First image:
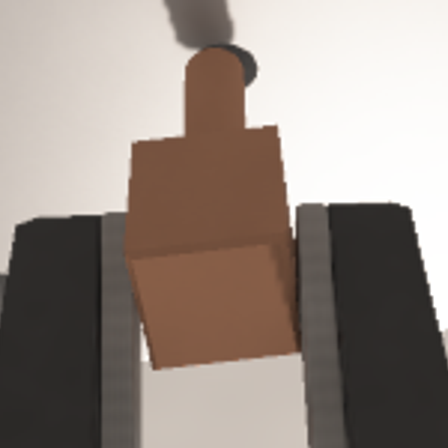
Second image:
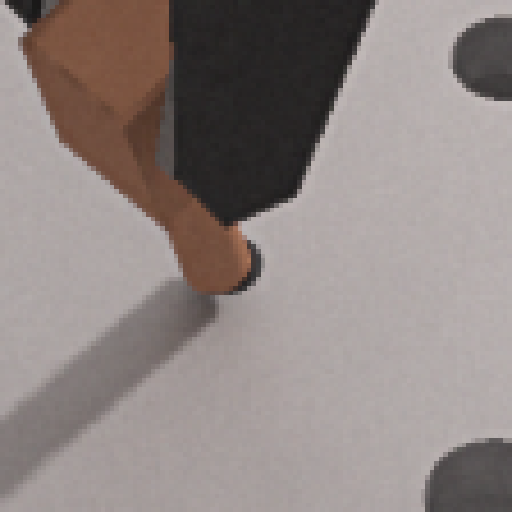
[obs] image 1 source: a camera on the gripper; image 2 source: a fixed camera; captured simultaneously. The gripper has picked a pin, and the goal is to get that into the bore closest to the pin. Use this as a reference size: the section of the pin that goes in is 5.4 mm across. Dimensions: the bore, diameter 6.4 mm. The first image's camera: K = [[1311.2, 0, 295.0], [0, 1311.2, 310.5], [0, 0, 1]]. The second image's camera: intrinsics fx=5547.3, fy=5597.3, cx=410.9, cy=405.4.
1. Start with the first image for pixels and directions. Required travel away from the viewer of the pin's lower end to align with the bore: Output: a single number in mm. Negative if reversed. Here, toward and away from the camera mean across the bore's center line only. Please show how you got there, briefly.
The first image: tip at (214,74), bore at (223,69)
The second image: tip at (216,263), bore at (221,263)
Let g be the gap along the axis, d the offset away from the first image's camera, and s the offset to the right in the first image
s ≈ -0.9 mm
In the first image it looks 0.4 mm out along the axis: 0.68 g + 0.74 d = 0.4
In the second image it looks -0.4 mm across the axis (right is positive): 0.82 d - 0.57 s = -0.4
Solving: g = 1.8 mm, d = -1.1 mm
So: 1.1

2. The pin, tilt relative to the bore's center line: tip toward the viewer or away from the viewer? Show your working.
If it were straight, the pin would be seen about 43° from end-on
It's seen about 30° from end-on
Its rear end leans 43 - 30 = 13° toward the viewer, so its tip points away from the viewer
So: Away

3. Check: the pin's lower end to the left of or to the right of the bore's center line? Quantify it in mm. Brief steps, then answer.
Tip at (214,74), bore at (223,69)
Gap along the axis ≈ 1.7 mm
Pushed straight in, it lands at (213,61)
Its miss has a component of 9.5 px to the left
Scale that way ≈ 10.81 px/mm
Offset = 9.5 / 10.81 = 0.9 mm
So: 0.9 mm left
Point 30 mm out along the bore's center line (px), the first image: (235,330)
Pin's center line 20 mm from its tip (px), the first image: (215,201)
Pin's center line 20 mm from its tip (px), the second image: (163,125)
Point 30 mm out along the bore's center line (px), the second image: (212,2)
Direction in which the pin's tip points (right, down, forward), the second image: [0.16, 0.48, 0.86]
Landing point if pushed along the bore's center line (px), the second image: (216,277)
